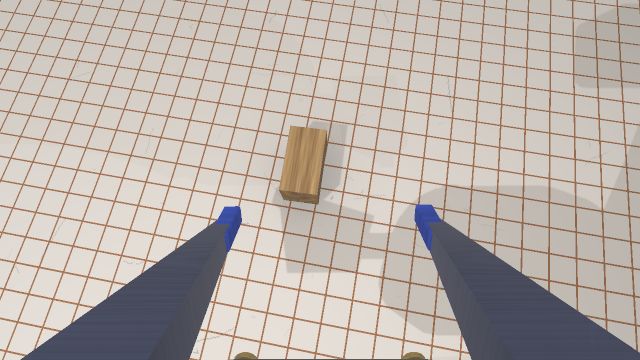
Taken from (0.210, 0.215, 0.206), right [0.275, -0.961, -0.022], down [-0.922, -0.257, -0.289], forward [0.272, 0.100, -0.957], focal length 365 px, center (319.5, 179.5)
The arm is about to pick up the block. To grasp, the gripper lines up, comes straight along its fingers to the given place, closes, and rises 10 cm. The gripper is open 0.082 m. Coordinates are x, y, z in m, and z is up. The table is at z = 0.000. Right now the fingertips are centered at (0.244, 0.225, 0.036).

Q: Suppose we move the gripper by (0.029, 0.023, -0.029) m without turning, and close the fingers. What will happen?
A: It's held firmly, and lifts cleanly.

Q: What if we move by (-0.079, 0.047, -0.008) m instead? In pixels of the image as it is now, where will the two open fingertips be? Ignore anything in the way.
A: (89, 354) and (270, 354)

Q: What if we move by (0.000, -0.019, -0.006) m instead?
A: (280, 226) and (450, 225)
